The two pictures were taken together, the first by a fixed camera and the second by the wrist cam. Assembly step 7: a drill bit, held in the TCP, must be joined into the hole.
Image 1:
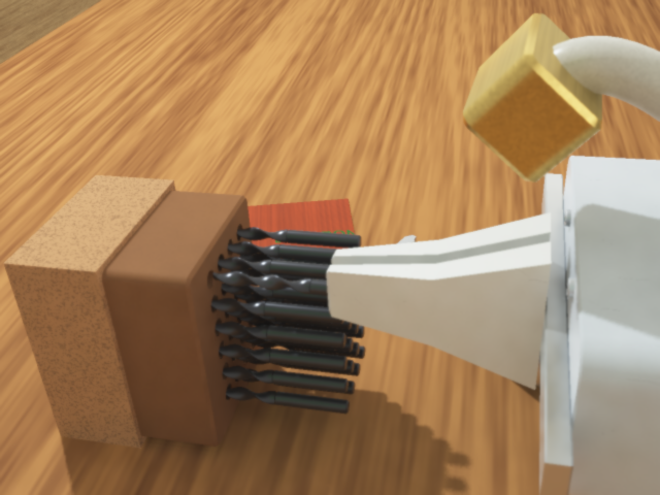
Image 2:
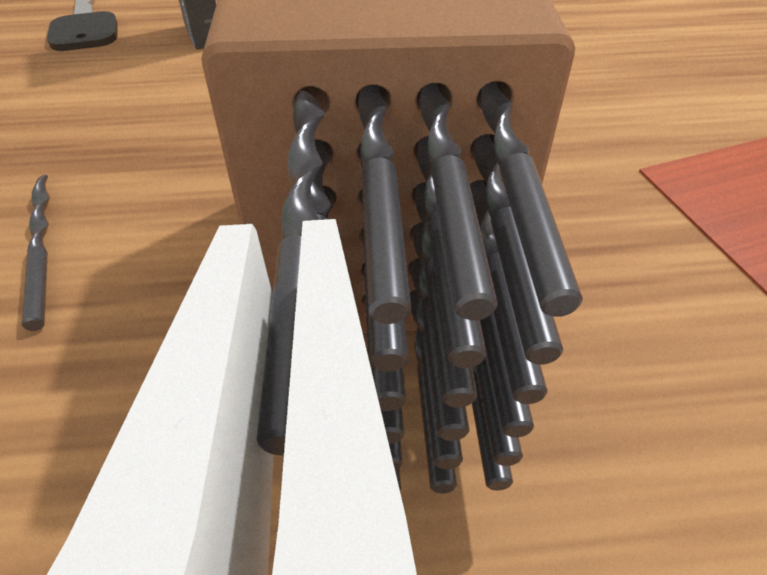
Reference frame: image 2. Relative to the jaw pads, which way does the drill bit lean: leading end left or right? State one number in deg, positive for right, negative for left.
1
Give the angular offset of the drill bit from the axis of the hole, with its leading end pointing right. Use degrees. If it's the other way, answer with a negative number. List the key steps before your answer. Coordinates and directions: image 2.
Leading end at [310, 102]
50 mm back along its center line: [287, 378]
If it were straight, that would be at [297, 377]
The difference has a component of 9.9 px left
At about 10.18 px/mm, that's 9.9 / 10.18 = 1.0 mm
Its back end leans asin(1.0 / 50) = 1° that way, so its leading end points right
Final answer: 1
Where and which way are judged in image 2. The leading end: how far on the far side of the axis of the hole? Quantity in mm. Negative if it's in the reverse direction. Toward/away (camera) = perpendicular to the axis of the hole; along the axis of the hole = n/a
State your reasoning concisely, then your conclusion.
Image 2: leading end at [310, 102], hole at [311, 103]
Image 1: leading end at [215, 276], hole at [210, 279]
Let g be the gap along the axis, d the offset away from image 2's camera, and s the offset to the right in image 2
s ≈ -0.3 mm
In image 2 it looks -0.2 mm out along the axis: 0.53 g + 0.85 d = -0.2
In image 1 it looks 1.3 mm out along the axis: 0.93 g + 0.17 d + 0.31 s = 1.3
Solving: g = 1.7 mm, d = -1.3 mm
Final answer: -1.3
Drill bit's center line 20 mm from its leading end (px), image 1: [275, 282]
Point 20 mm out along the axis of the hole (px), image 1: [270, 284]
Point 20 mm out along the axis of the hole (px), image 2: [308, 184]
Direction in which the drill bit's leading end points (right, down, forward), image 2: [-0.04, -0.75, 0.66]
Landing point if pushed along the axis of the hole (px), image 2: [310, 96]
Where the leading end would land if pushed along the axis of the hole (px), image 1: [210, 276]
